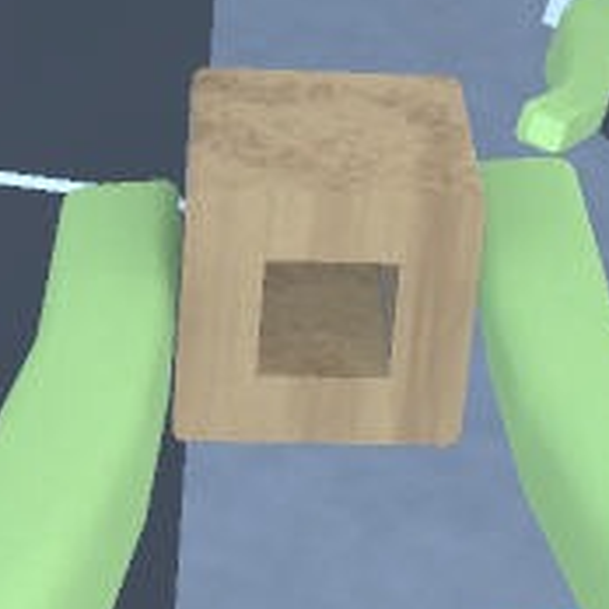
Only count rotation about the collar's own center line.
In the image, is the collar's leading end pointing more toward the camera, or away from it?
Away
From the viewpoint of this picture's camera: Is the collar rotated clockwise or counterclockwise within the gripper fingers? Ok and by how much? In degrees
Clockwise, 7°
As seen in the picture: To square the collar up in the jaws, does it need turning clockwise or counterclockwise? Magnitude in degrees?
Counterclockwise, 7°
